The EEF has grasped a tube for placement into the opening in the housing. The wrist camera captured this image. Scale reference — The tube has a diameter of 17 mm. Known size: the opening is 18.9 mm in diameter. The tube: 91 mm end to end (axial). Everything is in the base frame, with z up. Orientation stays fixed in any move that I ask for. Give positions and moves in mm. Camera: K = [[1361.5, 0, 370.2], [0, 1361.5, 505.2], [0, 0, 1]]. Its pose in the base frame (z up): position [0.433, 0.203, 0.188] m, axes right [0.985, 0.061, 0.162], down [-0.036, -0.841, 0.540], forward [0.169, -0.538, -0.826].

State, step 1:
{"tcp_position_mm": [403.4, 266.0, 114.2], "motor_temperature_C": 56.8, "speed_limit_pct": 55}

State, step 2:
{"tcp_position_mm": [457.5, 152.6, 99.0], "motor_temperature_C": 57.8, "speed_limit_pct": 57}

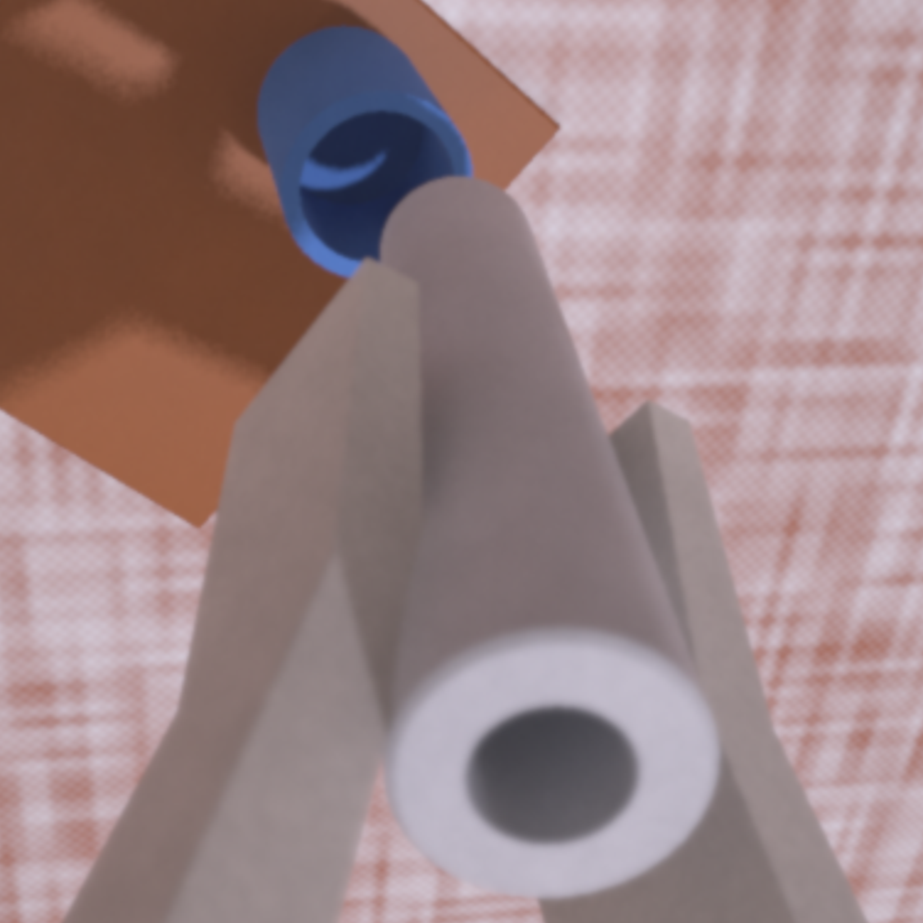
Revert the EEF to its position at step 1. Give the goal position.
[403.4, 266.0, 114.2]

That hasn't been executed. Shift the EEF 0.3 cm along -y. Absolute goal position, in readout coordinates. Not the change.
[457.5, 149.6, 99.0]

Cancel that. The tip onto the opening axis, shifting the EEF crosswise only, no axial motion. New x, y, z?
[451.7, 153.4, 99.0]
